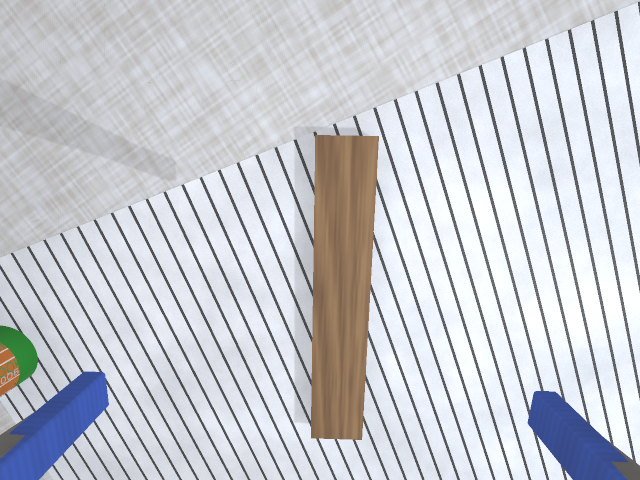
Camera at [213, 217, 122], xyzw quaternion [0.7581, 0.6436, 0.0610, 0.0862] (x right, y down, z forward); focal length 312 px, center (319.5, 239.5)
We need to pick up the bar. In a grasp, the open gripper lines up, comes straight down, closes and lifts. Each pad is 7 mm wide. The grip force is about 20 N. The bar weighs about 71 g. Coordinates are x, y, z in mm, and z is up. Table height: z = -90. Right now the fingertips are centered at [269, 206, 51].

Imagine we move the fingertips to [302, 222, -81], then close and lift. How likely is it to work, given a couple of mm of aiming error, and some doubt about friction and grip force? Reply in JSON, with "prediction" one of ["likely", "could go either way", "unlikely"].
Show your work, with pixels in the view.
Open fingertips: [274, 297] and [432, 304]
Their height above the table: 9 mm
Way in: clear.
The fingers overlap it by 5 mm from their tips.
Width at the pads: 38 mm
Once gripped, the pads press on it head-on.
Weight: about 71 g
Center of mass: [340, 299], 1 mm horizontally from the middle of where it's gripped
The pads can hold that.
Answer: {"prediction": "likely"}

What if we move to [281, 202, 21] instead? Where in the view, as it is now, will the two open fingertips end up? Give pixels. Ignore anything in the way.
[163, 362] and [467, 374]

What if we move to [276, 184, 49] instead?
[42, 414] and [441, 432]

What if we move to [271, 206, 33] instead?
[148, 354] and [492, 368]

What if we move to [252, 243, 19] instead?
[259, 269] and [580, 282]

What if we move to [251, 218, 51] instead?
[132, 317] and [577, 335]

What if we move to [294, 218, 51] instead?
[176, 460] and [577, 478]

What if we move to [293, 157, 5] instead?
[90, 379] and [344, 390]
